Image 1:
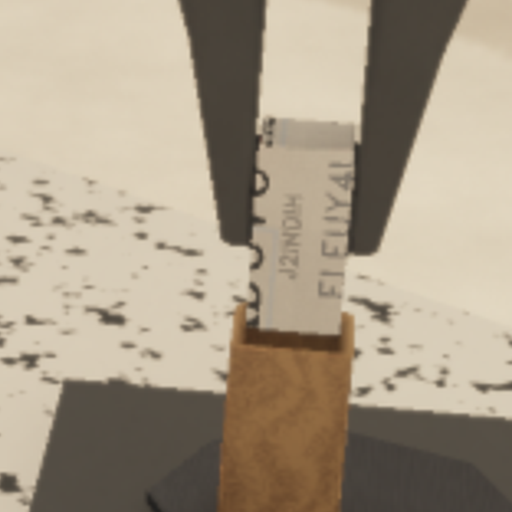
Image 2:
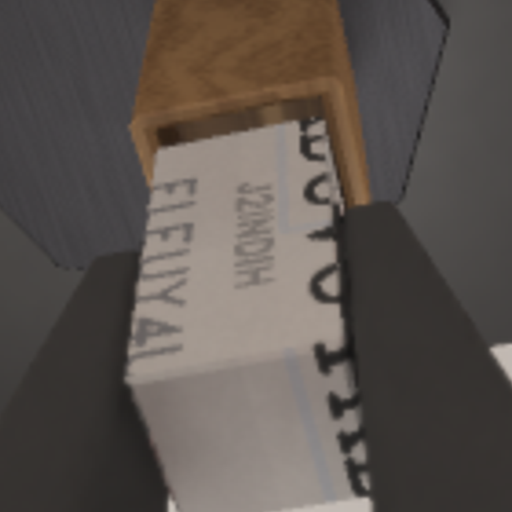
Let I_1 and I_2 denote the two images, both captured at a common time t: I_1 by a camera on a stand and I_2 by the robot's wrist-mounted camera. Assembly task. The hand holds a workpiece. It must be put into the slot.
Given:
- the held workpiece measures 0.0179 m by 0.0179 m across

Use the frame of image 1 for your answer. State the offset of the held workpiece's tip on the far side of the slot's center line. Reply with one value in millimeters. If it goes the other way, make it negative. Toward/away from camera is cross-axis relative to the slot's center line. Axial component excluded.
-0.3
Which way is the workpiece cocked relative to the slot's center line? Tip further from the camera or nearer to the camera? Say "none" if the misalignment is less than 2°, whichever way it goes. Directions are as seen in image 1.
none
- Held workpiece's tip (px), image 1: (293, 316)
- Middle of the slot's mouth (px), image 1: (293, 328)
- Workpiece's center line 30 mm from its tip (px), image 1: (305, 169)
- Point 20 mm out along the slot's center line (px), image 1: (301, 232)
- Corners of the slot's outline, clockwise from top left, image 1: (247, 307), (342, 315), (341, 351), (243, 342)
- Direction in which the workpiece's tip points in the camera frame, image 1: [-0.04, 0.94, 0.33]
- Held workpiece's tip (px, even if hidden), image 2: (258, 199)
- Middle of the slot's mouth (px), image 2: (257, 188)
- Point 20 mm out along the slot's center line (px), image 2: (255, 297)
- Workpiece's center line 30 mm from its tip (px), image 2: (258, 383)
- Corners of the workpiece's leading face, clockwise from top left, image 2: (163, 150), (317, 118), (348, 246), (203, 274)
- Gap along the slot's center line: 2.8 mm
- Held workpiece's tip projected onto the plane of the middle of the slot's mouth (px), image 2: (258, 185)
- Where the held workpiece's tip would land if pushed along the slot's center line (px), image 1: (292, 329)
